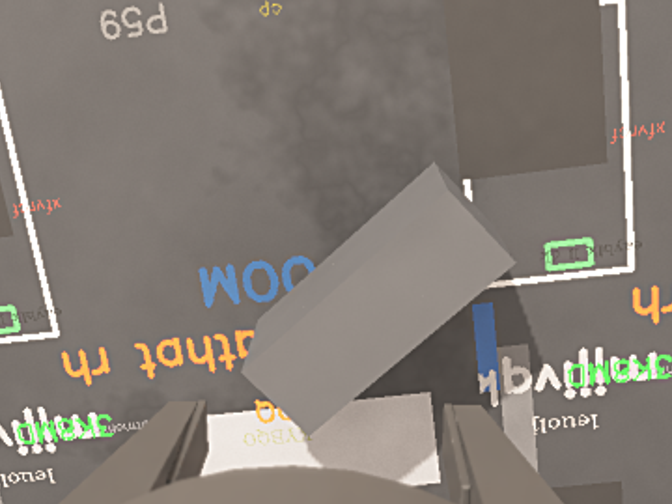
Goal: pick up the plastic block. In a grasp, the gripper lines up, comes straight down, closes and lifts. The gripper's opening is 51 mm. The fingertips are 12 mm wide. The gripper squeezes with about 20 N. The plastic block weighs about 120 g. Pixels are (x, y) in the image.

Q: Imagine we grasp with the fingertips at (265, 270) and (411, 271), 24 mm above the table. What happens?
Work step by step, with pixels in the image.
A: Way in: a finger hits the plastic block at (419, 309).
Answer: A finger hits the plastic block on the way in.
